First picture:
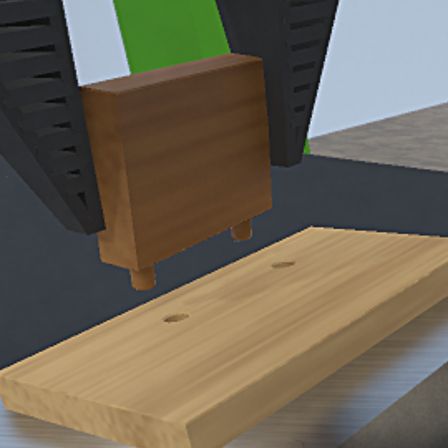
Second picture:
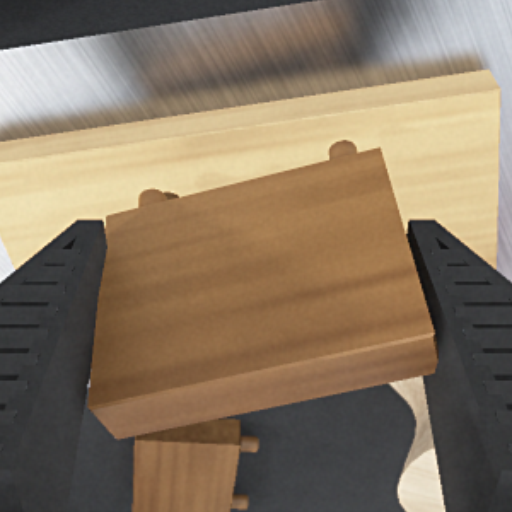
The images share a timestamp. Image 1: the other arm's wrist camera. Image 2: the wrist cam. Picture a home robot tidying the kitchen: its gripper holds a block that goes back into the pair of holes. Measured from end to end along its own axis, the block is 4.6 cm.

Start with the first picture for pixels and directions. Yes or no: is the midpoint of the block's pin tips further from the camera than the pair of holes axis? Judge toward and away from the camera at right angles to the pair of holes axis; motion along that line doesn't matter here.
Yes
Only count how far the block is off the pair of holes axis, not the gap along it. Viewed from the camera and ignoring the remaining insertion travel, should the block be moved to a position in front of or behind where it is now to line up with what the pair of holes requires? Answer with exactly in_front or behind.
in_front
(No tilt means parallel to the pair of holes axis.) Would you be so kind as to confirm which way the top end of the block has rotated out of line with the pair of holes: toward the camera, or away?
Toward
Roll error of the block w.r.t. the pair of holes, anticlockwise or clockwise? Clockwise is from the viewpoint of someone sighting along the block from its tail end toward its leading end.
Anticlockwise
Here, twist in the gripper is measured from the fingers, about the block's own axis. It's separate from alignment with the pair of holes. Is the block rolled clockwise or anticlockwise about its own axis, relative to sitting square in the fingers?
Anticlockwise
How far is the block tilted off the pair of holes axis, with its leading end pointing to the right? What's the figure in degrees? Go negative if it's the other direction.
-7
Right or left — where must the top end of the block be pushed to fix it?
It must be pushed to the left.
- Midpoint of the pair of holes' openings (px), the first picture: (233, 288)
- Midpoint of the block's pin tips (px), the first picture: (196, 260)
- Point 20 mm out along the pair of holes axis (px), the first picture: (216, 210)
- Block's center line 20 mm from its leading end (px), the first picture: (189, 182)
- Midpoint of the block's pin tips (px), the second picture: (245, 172)
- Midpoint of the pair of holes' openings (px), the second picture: (257, 191)
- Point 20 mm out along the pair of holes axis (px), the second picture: (260, 256)
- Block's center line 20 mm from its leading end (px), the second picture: (253, 254)
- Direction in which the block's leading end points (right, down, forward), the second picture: [-0.07, -0.67, 0.74]
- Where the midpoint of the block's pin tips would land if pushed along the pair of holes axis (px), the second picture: (245, 152)
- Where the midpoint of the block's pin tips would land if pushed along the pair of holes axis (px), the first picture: (202, 286)
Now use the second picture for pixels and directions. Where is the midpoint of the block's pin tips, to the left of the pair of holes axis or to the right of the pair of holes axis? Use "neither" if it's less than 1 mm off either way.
Left
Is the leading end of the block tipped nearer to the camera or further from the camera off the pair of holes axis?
Nearer
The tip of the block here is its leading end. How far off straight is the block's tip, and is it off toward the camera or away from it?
9°, toward the camera
